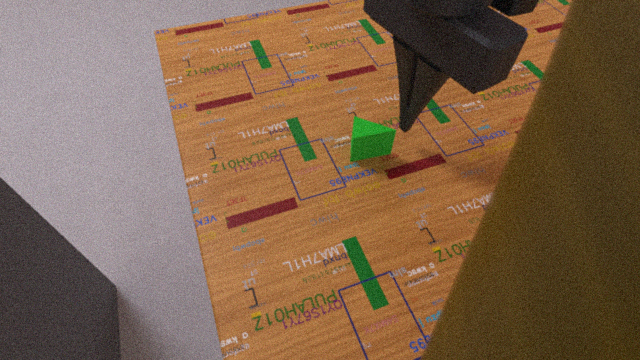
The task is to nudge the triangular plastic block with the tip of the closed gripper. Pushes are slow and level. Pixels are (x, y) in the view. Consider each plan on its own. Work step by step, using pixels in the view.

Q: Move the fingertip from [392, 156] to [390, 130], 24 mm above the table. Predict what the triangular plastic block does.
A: Center of mass: [365, 140]
Looking along the push, its line passes 25 mm right of the center of mass.
Pushing on the right turns it counterclockwise.
Answer: It slides, and turns counterclockwise by about 35° (seen from above).

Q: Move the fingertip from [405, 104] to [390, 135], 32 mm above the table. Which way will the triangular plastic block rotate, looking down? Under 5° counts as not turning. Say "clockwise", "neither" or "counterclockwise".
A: Center of mass: [365, 140]
Looking along the push, its line passes 23 mm left of the center of mass.
Pushing on the left turns it clockwise.
Answer: clockwise

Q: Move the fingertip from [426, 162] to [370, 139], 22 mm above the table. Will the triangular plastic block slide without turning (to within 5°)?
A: Center of mass: [365, 140]
The line of the push goes through the center of mass.
The fingertip meets that side 45° from head-on, so it slides along it, and the force ends up right of the center of mass.
That turns it counterclockwise.
Answer: No
